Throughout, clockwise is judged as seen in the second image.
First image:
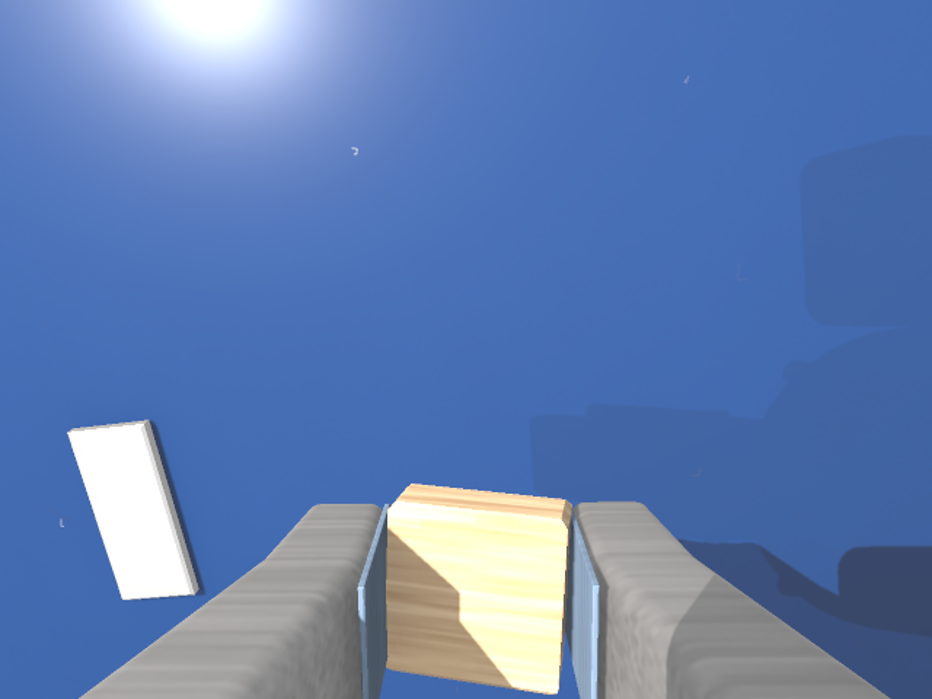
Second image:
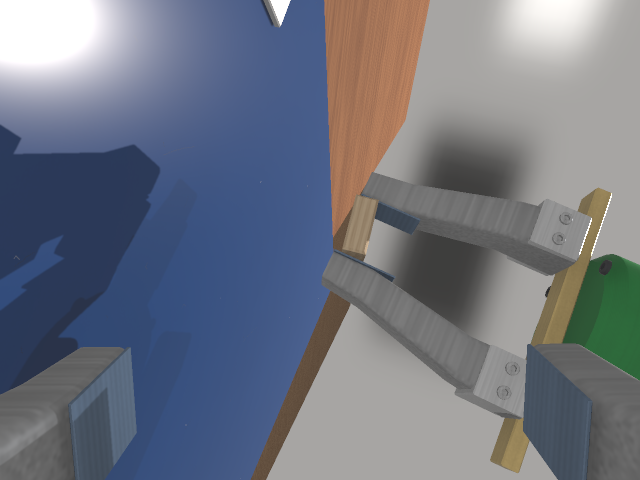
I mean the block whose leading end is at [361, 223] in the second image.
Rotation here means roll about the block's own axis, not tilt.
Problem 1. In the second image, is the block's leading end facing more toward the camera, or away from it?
Toward
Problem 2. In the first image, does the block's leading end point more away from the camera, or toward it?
Away
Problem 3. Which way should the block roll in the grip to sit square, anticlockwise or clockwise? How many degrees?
Clockwise, 10.9°
